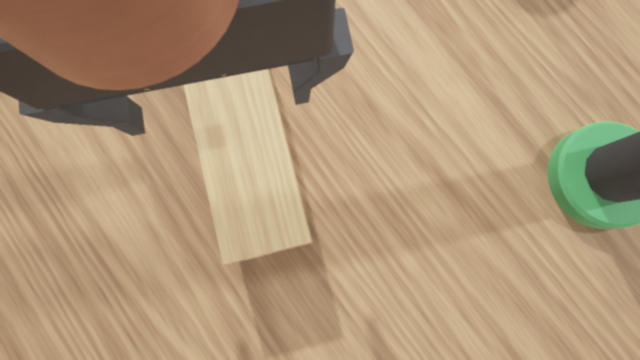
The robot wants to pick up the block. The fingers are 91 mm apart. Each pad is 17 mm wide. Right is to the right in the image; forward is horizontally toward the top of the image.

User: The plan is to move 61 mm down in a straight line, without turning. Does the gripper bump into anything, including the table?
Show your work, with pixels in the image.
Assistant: Path of the gripper's tip: [218, 105] to [238, 132]
Height above the table: 120 mm to 59 mm
Nothing is in the way.
Answer: No
